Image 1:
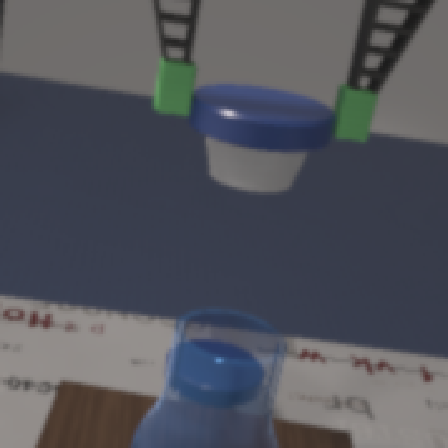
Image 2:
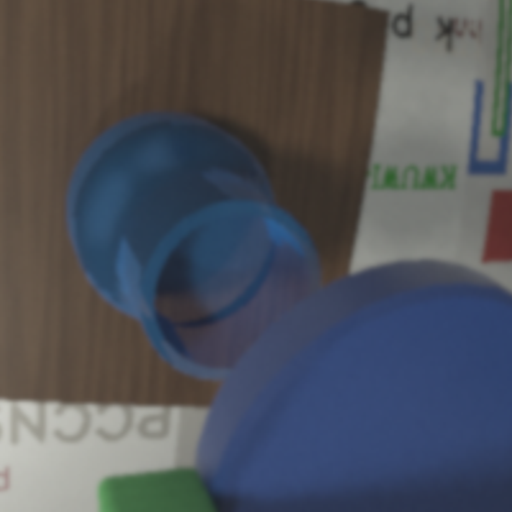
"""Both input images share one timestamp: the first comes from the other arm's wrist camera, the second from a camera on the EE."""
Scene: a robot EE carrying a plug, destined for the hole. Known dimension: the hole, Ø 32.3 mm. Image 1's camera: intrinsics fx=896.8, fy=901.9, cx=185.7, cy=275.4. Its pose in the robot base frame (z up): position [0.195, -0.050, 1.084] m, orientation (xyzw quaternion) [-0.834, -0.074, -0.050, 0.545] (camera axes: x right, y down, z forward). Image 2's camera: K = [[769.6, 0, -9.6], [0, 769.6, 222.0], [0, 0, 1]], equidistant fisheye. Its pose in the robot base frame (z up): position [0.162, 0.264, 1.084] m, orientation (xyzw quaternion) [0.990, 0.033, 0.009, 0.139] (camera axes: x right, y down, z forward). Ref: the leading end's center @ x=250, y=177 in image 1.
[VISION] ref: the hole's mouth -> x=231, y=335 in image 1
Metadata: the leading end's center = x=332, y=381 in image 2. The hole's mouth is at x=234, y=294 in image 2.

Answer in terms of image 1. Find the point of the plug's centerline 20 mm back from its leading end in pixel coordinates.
x=261, y=115
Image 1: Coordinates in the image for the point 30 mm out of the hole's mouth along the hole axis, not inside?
x=249, y=251
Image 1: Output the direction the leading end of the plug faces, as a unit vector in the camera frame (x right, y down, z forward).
[-0.13, 0.90, 0.41]
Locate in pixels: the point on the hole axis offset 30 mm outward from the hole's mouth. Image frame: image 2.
x=288, y=362
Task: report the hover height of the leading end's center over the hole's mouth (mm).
51 mm
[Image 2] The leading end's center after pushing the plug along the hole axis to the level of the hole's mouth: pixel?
x=222, y=256
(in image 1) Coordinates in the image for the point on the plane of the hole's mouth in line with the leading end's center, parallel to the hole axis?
x=221, y=323
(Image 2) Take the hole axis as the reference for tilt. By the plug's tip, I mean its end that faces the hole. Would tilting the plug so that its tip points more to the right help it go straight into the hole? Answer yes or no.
no
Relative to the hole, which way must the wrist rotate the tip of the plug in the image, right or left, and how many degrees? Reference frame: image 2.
Left, 2 degrees
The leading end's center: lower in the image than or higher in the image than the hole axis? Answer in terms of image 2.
Higher
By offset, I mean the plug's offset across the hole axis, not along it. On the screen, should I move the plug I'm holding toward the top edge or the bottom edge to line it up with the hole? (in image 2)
bottom
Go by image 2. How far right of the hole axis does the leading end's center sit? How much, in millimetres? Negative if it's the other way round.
-3
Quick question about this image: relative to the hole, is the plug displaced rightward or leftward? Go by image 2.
It's displaced leftward.
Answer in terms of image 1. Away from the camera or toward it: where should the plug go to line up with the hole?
Toward it
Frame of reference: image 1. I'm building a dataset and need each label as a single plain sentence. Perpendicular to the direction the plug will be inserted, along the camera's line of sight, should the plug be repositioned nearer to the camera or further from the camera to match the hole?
It should be repositioned nearer to the camera.
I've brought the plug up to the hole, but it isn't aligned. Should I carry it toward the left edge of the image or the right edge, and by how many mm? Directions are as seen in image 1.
The right edge, 4 mm
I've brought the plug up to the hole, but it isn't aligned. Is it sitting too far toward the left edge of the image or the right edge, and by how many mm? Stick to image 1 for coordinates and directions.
The left edge, 4 mm
